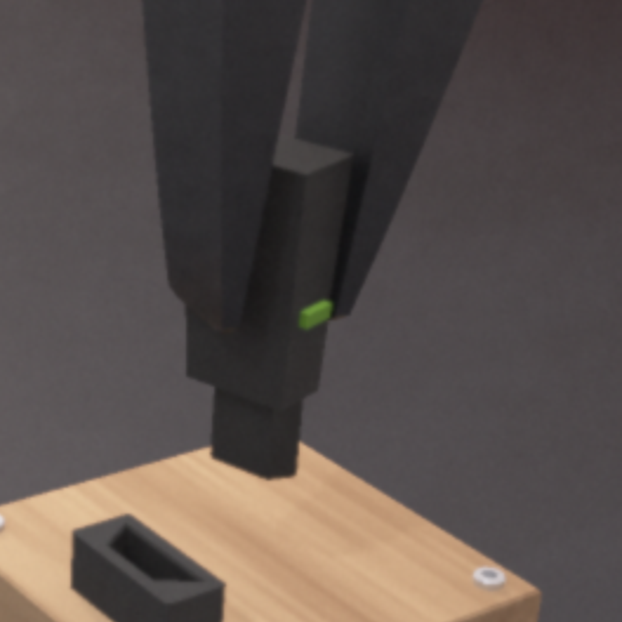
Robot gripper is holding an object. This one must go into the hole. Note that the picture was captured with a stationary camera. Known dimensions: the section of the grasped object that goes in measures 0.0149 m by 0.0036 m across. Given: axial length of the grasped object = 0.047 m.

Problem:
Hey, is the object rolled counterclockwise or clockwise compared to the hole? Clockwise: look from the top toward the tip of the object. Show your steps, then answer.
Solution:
Across its tip, its midline runs from [207, 450] to [285, 480]
Matched to the hole, that would run from [217, 446] to [276, 485]
So it's rolled about 16° counterclockwise
Final answer: counterclockwise
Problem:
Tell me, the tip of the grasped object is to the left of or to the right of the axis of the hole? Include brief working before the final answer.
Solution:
Tip at [246, 465], hole at [147, 556]
Gap along the axis ≈ 10.4 mm
Pushed straight in, it lands at [241, 530]
Its miss has a component of 92.3 px right
Scale that way ≈ 7.06 px/mm
Offset = 92.3 / 7.06 = 13.1 mm
Final answer: right
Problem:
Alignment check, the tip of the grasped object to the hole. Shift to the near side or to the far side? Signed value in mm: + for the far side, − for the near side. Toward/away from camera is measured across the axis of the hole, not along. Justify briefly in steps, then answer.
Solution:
Tip at [246, 465], hole at [147, 556]
Gap along the axis ≈ 10.4 mm
Pushed straight in, it lands at [241, 530]
Its miss has a component of 33.0 px to the far side
Scale that way ≈ 3.46 px/mm
Offset = 33.0 / 3.46 = 9.5 mm
Final answer: -9.5
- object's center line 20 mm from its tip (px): [255, 336]
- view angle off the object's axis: 63°
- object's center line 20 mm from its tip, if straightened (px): [255, 336]
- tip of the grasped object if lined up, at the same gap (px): [150, 490]
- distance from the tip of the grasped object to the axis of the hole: 16.2 mm
